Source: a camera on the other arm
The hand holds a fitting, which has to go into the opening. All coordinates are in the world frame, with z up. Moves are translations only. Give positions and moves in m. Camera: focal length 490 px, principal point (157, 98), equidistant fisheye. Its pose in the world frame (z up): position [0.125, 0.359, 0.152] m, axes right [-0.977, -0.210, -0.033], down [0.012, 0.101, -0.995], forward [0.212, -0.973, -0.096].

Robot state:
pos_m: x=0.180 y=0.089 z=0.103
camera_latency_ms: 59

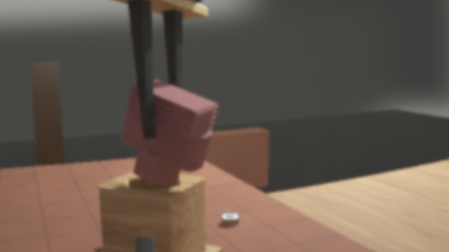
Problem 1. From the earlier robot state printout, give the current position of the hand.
x=0.180 y=0.089 z=0.103
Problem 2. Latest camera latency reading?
59 ms
